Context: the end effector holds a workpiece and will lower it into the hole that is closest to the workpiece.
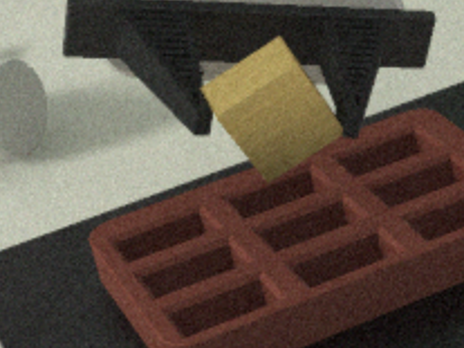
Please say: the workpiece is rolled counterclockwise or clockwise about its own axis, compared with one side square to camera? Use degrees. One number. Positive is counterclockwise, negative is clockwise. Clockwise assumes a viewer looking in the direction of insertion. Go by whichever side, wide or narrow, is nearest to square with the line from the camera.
-5

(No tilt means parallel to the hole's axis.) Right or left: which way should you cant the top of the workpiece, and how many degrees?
Right, 16 degrees

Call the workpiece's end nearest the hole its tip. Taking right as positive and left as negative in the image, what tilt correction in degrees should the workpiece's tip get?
-16°

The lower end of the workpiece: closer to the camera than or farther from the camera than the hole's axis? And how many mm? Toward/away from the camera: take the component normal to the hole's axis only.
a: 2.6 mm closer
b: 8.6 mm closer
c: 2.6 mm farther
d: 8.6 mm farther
b

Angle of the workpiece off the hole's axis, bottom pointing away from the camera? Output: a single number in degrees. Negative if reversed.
23

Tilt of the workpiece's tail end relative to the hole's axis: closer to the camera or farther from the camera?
Closer

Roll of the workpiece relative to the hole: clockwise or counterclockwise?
Clockwise

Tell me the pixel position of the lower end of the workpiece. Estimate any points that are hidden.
(298, 143)

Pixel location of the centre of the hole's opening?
(344, 255)

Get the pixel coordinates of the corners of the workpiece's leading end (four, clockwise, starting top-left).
(254, 153), (326, 105), (344, 133), (270, 182)

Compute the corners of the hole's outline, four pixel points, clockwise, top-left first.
(288, 261), (376, 227), (399, 249), (310, 285)

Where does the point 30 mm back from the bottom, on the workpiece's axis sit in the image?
(259, 91)

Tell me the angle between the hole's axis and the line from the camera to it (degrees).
61 deg

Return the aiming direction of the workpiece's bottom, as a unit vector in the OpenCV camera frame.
[0.34, 0.55, 0.77]

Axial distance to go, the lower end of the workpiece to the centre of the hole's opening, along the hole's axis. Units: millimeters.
51.2 mm

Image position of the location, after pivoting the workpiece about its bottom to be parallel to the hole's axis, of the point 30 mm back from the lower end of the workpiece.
(280, 63)

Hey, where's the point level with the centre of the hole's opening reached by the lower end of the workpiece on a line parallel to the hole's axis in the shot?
(328, 271)

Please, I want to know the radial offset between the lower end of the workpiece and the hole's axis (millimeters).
10.9 mm
